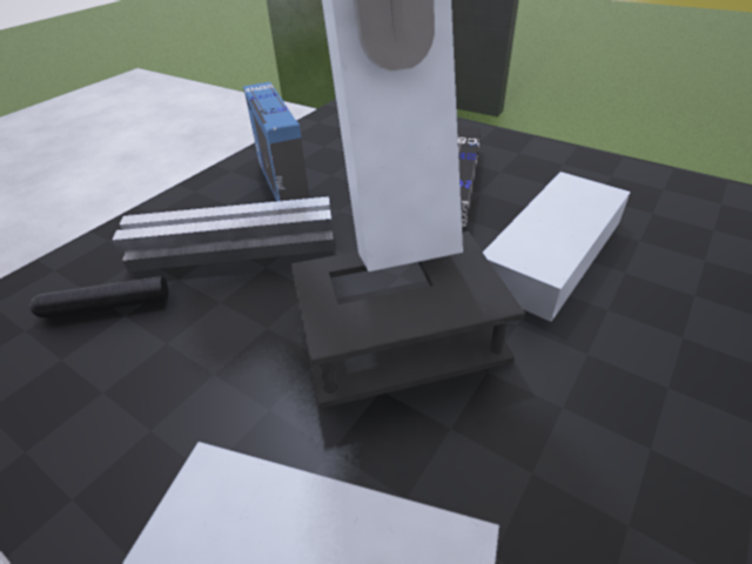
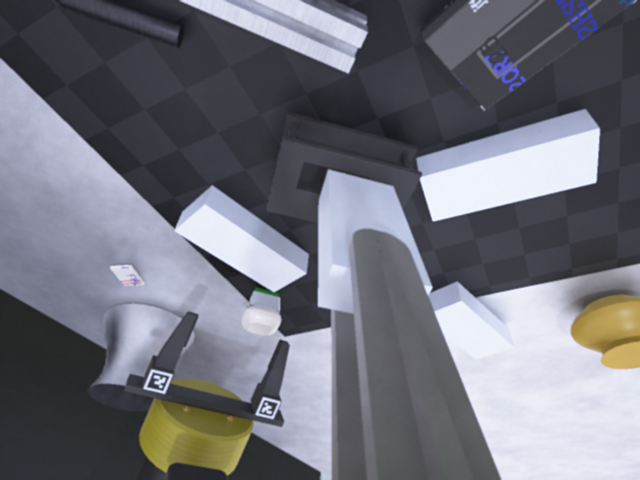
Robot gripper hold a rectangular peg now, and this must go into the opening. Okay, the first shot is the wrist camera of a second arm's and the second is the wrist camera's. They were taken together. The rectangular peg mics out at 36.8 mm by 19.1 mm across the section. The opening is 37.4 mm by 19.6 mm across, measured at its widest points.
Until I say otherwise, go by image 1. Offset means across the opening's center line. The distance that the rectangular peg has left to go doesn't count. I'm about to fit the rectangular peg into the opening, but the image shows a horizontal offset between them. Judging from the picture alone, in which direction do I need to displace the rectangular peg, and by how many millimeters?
Left, 12 mm.
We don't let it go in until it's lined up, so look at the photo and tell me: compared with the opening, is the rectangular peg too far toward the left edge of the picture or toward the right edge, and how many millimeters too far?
Toward the right edge, 12 mm
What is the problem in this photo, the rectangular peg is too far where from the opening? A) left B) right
B
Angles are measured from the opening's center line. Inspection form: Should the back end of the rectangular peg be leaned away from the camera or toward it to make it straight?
The back end should be leaned 16° toward the camera.
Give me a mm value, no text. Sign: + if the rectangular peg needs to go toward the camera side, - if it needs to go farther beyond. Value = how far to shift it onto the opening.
6
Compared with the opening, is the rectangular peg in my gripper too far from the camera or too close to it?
It's too far from the camera.
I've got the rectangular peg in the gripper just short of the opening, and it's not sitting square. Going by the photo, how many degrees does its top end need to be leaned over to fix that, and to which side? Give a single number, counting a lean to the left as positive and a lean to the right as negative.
-5°
